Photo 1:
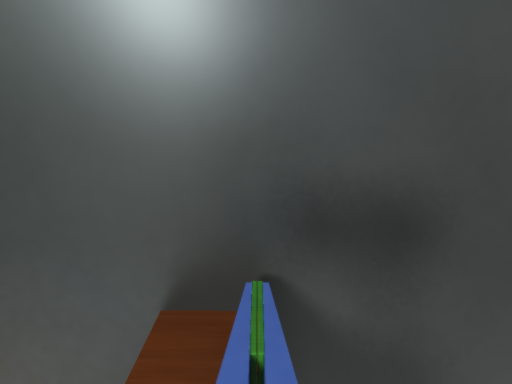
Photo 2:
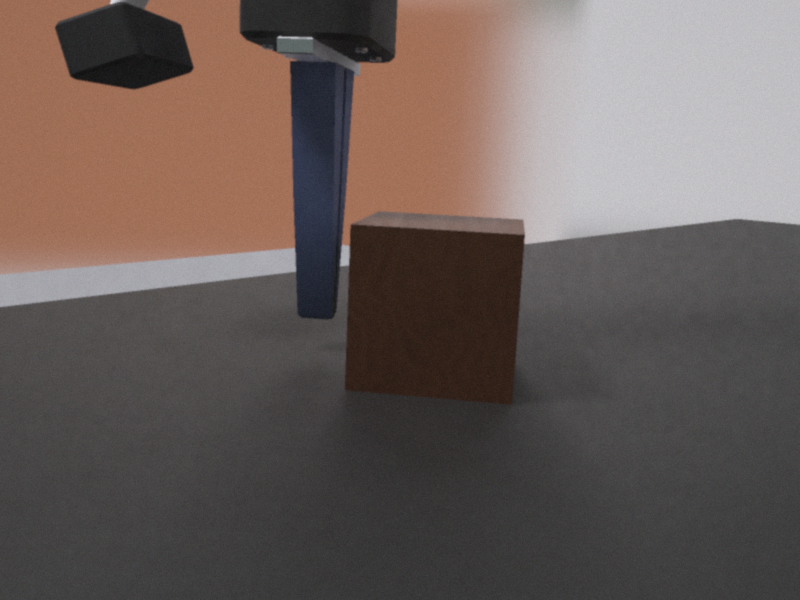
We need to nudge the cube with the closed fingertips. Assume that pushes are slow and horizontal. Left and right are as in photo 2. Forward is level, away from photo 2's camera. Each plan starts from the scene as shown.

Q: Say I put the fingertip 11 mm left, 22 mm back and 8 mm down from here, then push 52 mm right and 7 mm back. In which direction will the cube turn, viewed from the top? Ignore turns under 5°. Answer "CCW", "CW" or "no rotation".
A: no rotation

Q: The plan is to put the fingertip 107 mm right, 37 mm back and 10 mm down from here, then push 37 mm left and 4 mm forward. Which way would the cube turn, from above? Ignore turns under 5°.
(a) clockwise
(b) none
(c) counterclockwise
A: b

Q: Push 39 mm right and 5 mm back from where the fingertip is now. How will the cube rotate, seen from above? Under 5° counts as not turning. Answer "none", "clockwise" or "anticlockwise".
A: clockwise

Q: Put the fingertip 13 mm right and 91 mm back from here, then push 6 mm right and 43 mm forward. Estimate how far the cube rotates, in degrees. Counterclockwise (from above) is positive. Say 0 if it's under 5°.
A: -18

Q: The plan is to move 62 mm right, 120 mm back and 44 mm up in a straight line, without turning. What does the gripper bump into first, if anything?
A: The cube

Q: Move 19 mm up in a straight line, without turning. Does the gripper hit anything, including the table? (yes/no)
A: no

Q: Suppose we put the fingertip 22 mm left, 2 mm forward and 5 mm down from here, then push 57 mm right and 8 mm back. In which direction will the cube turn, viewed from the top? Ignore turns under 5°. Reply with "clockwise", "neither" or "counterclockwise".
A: clockwise

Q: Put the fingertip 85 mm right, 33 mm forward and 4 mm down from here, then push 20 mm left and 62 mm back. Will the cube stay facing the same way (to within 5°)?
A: No.

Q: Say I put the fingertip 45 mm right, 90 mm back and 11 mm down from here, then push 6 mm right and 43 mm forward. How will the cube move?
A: It slides along with almost no turn.

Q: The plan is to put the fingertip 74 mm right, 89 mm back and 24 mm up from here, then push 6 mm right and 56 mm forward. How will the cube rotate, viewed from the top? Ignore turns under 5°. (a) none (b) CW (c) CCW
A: c
